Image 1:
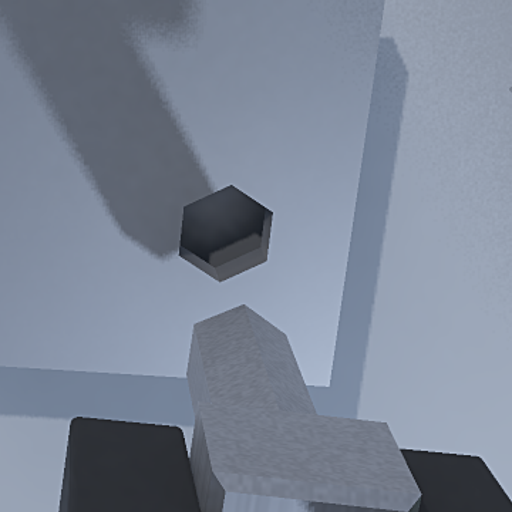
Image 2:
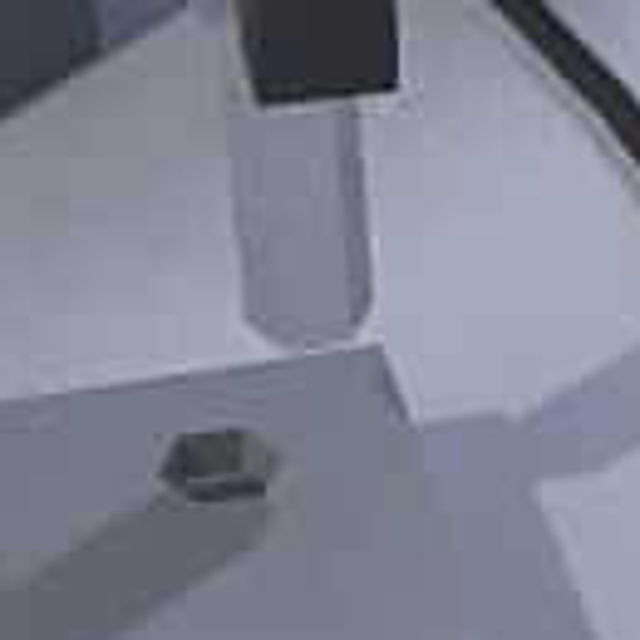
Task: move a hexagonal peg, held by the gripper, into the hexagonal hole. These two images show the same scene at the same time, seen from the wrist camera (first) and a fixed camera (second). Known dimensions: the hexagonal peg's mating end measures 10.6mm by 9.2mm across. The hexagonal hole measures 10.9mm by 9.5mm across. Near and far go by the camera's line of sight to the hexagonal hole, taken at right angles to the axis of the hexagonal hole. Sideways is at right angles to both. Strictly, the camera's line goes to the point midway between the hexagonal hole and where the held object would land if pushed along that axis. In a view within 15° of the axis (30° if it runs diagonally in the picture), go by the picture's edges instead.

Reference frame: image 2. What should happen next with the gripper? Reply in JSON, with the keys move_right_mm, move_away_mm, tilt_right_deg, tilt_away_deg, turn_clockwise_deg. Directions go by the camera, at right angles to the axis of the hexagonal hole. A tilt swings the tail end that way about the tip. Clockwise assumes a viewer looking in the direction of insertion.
{"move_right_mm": -7.9, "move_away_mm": -1.7, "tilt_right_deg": 2, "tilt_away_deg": 2, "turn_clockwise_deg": -2}
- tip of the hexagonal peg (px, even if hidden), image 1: [235, 352]
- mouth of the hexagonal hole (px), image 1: [225, 234]
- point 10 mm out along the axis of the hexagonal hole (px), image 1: [237, 265]
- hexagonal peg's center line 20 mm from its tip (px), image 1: [256, 427]
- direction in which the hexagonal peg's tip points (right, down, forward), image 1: [0.02, -0.30, 0.95]
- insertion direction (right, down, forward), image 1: [-0.01, -0.34, 0.94]
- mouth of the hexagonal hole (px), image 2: [221, 465]
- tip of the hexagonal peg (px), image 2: [310, 319]
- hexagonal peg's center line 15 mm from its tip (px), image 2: [296, 170]
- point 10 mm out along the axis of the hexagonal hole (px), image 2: [215, 368]
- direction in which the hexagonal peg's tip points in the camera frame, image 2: [0.04, 0.71, 0.70]
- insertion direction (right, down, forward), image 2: [0.00, 0.74, 0.67]
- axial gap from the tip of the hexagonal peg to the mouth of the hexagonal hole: 13.2 mm
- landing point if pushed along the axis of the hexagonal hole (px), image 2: [315, 448]
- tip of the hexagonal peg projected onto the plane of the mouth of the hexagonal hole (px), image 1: [220, 305]
